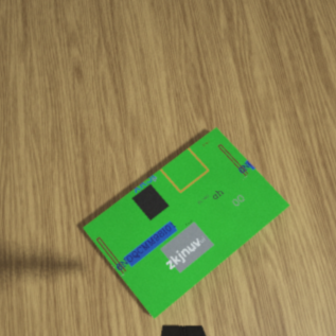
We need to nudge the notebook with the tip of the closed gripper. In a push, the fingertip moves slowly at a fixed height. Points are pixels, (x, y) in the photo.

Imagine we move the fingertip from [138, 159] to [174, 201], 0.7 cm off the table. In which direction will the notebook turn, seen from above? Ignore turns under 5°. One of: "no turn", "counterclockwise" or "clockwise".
no turn
